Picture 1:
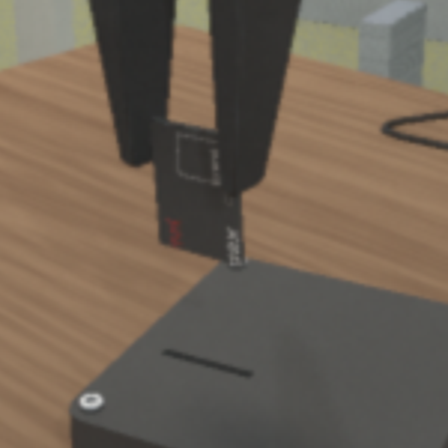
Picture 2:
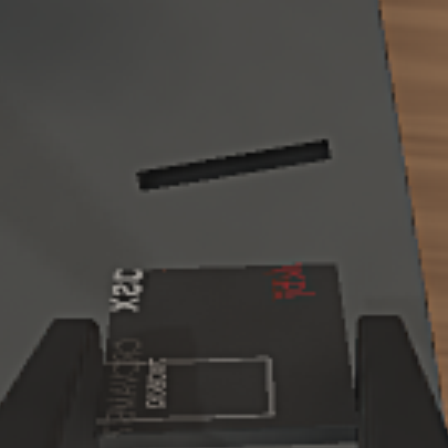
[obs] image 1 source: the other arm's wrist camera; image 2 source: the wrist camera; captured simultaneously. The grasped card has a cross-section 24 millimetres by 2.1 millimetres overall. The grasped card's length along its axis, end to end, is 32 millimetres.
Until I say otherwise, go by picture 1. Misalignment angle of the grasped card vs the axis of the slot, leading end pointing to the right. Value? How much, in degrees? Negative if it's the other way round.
3
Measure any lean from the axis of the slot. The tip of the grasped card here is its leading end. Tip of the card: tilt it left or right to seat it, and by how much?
Left by 3°
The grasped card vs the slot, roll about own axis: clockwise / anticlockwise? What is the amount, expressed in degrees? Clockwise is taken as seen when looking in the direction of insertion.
Clockwise, 10°
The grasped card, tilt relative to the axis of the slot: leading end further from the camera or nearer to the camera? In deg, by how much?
Nearer, 2°
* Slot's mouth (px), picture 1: (206, 363)
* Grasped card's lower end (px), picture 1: (201, 253)
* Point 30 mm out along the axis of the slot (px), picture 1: (205, 253)
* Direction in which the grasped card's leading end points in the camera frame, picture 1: [0.04, 0.95, 0.31]
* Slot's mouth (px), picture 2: (233, 165)
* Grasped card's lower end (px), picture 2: (226, 274)
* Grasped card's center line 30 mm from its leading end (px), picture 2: (227, 427)
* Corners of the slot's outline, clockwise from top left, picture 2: (135, 172), (327, 139), (331, 159), (140, 191)
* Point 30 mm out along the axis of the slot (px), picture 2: (219, 280)
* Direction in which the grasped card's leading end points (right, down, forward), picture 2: [-0.02, -0.54, 0.84]
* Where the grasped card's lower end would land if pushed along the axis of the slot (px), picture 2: (239, 161)
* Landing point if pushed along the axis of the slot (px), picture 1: (202, 363)
